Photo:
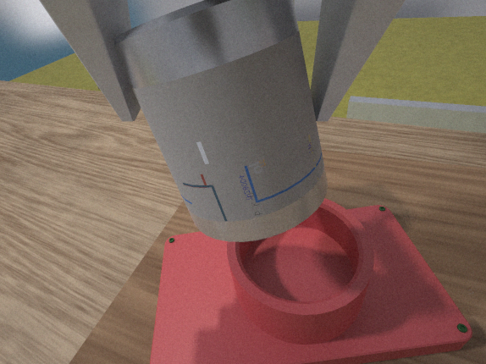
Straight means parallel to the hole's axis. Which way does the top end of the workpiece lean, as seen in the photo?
Left
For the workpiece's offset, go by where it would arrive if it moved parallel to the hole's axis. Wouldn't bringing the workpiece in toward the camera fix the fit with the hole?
No
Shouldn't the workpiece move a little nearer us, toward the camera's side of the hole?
No
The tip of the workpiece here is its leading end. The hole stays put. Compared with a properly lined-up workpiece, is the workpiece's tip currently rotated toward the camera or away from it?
The tip is rotated 11° toward the camera.
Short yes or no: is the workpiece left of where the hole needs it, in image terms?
Yes
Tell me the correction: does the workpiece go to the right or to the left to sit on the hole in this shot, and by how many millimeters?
To the right, 18.1 millimeters
